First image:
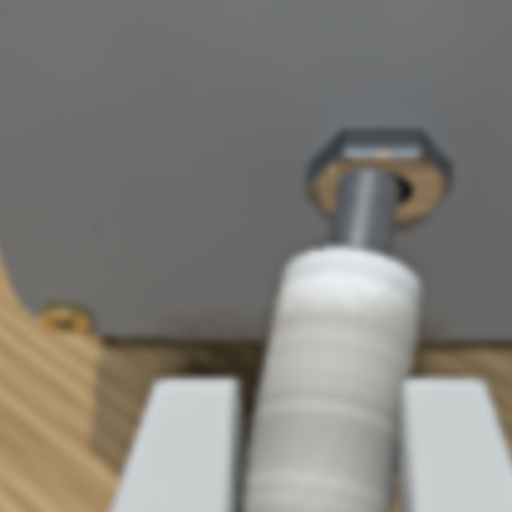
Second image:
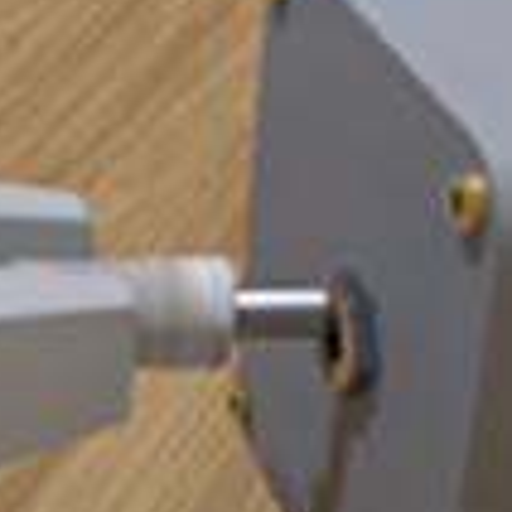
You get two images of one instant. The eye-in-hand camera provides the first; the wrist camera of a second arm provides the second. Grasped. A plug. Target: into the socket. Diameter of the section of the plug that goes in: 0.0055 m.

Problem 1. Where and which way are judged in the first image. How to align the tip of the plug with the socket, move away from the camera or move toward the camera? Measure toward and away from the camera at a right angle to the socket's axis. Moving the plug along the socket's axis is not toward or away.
Away
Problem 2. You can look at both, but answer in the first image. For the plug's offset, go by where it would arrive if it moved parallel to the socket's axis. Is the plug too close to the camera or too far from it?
Too close
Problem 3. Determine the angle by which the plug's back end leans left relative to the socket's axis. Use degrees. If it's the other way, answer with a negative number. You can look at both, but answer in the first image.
9
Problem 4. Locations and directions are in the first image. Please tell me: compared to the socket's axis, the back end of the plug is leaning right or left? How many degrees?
Left, 9°
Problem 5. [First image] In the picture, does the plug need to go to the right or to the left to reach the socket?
It needs to go to the right.
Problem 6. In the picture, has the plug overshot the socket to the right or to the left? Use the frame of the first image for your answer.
It has overshot to the left.
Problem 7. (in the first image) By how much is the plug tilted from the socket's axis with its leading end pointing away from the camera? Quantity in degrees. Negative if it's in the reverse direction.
0
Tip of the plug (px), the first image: [370, 179]
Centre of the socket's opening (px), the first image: [380, 191]
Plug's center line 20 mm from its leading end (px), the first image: [336, 379]
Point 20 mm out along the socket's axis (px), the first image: [384, 389]
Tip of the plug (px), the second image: [328, 311]
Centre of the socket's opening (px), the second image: [333, 337]
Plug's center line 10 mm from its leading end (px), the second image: [235, 313]
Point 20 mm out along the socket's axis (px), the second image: [151, 354]
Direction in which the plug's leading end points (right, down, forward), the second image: [1.00, -0.01, 0.07]
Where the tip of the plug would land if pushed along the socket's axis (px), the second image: [332, 311]
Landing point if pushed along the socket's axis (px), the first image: [370, 175]
